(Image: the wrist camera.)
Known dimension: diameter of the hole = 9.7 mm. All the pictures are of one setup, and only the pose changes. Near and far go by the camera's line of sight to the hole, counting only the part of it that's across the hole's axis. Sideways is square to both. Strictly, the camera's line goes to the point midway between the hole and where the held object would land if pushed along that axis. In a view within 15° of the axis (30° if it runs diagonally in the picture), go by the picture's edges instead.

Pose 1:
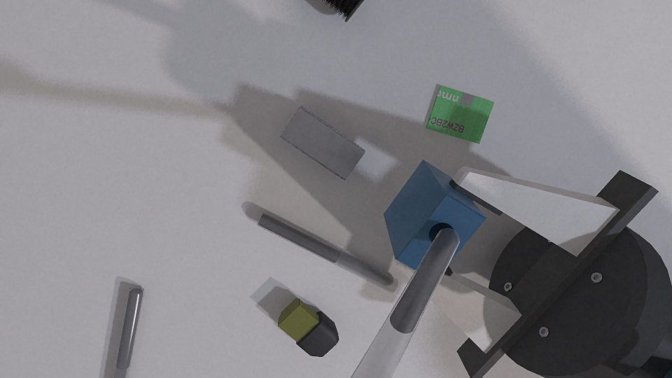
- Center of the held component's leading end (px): (449, 237)
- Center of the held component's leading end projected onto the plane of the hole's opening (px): (447, 234)
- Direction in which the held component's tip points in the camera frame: [0.48, -0.39, 0.79]

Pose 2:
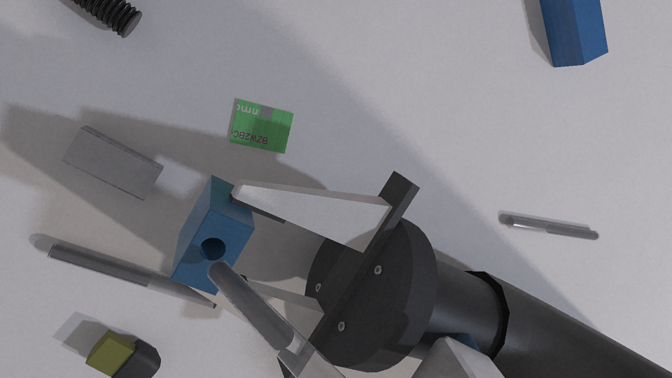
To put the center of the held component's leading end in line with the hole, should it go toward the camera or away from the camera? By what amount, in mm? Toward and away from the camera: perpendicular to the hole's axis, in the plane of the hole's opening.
4.3 mm toward
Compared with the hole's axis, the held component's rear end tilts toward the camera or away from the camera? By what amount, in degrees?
4° toward
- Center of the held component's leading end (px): (217, 269)
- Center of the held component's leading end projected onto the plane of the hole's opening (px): (217, 259)
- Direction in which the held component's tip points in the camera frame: [-0.59, -0.24, 0.77]
